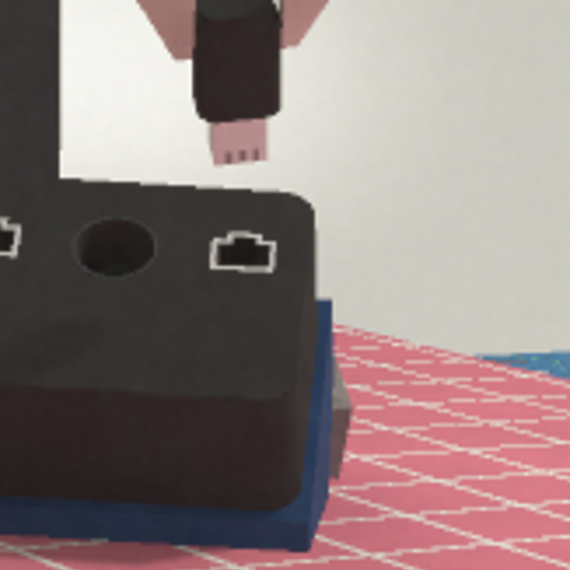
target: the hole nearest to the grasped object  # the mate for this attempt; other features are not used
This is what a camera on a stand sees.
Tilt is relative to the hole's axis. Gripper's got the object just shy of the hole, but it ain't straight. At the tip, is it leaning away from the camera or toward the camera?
Away
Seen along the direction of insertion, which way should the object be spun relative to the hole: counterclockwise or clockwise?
It should be spun clockwise.
